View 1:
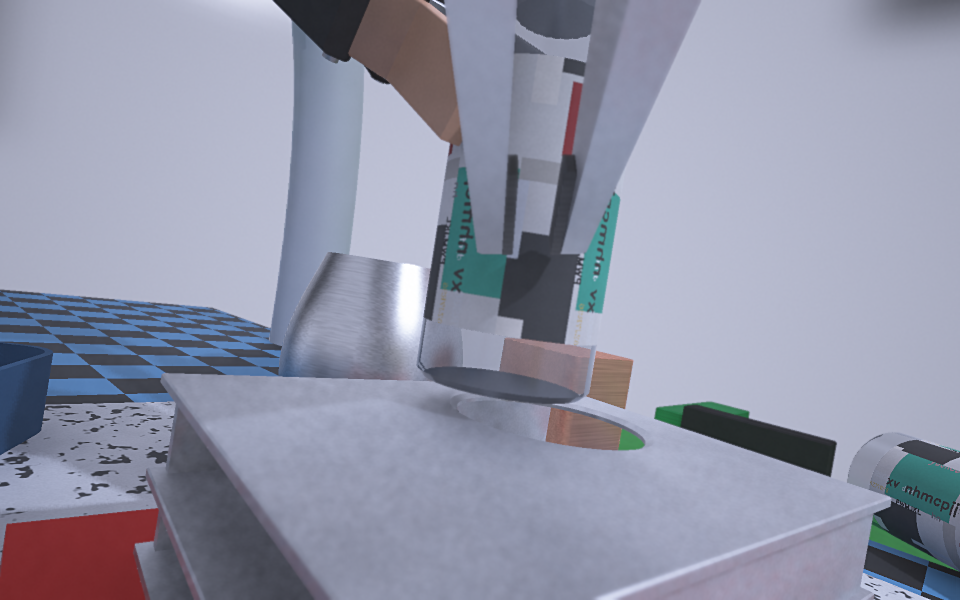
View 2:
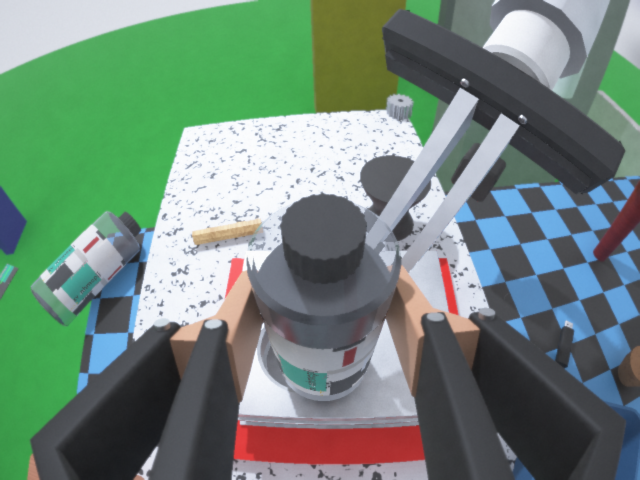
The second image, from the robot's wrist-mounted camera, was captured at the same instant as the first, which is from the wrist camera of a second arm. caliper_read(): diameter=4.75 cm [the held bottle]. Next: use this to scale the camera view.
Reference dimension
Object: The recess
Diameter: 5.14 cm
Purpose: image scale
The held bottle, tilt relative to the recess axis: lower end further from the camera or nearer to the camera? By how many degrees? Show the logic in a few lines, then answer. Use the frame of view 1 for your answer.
If it were straight, the held bottle would be seen about 81° from end-on
It's seen about 80° from end-on
Its back end leans 81 - 80 = 1° nearer to the camera, so its lower end points further from the camera
Answer: 1 degree further
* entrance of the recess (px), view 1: (549, 416)
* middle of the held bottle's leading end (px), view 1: (501, 383)
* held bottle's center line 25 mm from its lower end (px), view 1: (515, 293)
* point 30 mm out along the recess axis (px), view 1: (568, 308)
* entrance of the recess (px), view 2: (304, 346)
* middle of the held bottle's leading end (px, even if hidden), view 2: (323, 359)
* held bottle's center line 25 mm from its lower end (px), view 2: (323, 342)
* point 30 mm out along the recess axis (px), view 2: (301, 325)
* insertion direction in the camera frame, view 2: [0.02, 0.63, 0.78]
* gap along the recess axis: 6.7 mm
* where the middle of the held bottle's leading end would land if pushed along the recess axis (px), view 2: (323, 363)
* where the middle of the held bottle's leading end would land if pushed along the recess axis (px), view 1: (497, 407)
